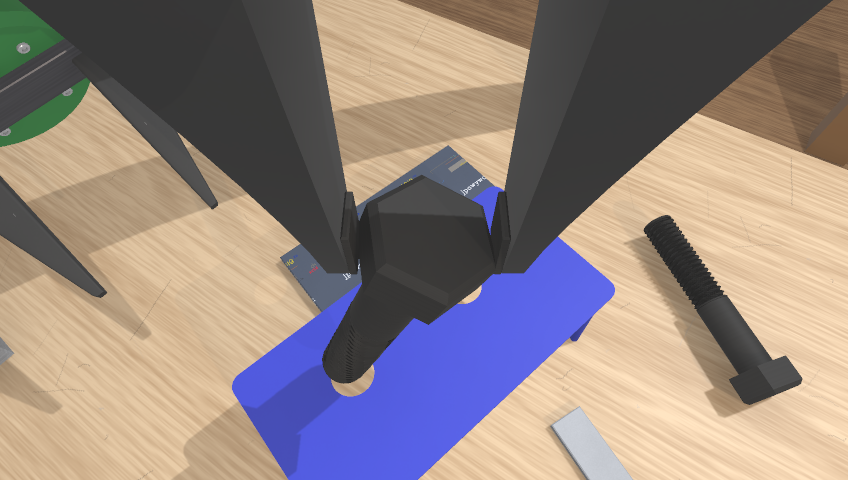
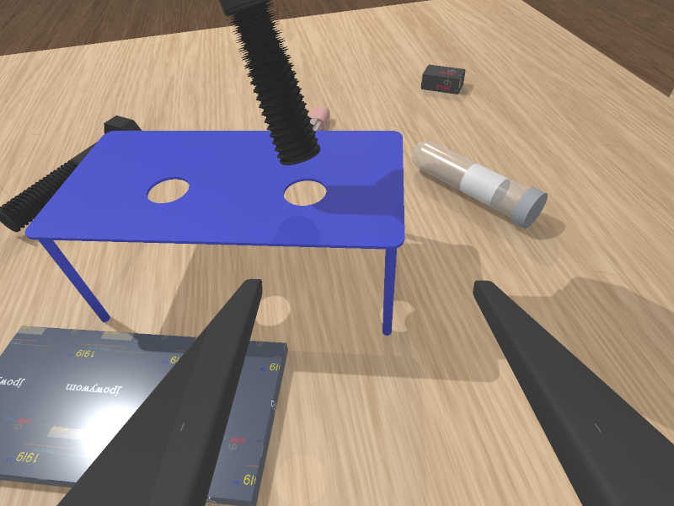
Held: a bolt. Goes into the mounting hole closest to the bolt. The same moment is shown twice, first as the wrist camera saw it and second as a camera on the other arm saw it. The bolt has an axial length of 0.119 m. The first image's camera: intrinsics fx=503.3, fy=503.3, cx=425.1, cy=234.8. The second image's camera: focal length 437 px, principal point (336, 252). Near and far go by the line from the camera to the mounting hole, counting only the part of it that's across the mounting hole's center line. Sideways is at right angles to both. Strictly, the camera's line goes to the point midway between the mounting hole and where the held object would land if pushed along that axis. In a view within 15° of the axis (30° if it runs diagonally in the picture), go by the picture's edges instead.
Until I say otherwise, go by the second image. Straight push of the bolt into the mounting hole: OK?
Not yet. Swing the bolt's upper end 11° right and 18° toward the camera, pivoting on its tip. Then push it straight in.
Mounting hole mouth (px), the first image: (352, 373)
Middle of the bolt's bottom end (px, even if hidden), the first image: (344, 361)
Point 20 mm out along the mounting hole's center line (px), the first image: (344, 361)
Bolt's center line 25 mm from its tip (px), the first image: (356, 345)
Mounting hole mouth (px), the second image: (304, 191)
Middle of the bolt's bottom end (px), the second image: (300, 156)
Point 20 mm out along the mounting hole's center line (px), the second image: (300, 156)
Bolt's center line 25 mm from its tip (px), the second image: (281, 101)
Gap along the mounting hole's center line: 19.8 mm
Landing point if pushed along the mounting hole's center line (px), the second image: (305, 191)
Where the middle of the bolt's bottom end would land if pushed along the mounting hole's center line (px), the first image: (352, 374)
